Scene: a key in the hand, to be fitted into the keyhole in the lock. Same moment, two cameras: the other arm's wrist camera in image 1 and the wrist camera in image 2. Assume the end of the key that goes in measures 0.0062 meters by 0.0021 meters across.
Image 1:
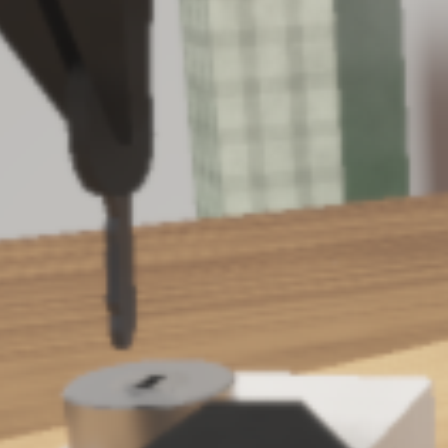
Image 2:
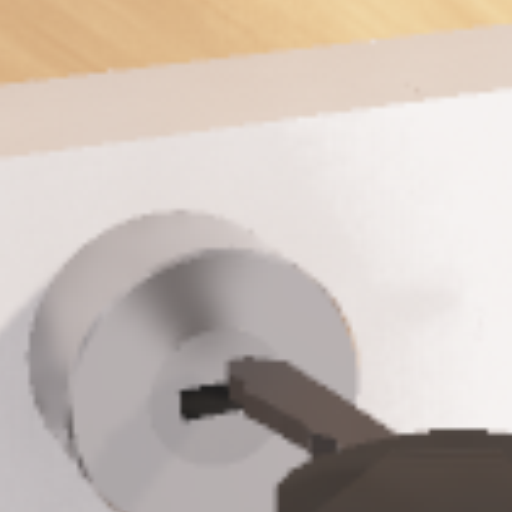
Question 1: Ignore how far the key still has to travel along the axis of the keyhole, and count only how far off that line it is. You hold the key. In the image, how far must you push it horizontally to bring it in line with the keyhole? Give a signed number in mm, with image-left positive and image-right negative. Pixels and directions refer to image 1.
-3.6 mm
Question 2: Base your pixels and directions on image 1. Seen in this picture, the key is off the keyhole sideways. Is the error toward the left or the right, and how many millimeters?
Toward the left, 3.6 mm
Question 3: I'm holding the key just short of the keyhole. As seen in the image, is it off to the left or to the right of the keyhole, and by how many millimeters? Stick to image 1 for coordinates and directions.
To the left, 3.6 mm
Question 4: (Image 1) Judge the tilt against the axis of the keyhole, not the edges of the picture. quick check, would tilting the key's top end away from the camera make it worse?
yes
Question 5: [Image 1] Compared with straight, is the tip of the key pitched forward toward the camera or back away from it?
The tip is pitched forward toward the camera.
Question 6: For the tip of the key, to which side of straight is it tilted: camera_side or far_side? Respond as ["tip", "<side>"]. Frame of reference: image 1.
["tip", "camera_side"]
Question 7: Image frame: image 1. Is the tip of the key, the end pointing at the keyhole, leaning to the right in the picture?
No
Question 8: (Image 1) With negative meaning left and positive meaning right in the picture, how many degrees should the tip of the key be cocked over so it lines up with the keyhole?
3.0°
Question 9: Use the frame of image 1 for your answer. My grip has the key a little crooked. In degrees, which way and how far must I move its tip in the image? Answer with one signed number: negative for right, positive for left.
-3.0°
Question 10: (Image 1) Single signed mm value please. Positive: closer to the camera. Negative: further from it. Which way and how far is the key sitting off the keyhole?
-1.9
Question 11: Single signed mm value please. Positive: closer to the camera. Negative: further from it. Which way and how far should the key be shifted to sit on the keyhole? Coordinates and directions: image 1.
1.9
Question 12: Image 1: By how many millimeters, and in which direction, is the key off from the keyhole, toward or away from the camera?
1.9 mm away from the camera
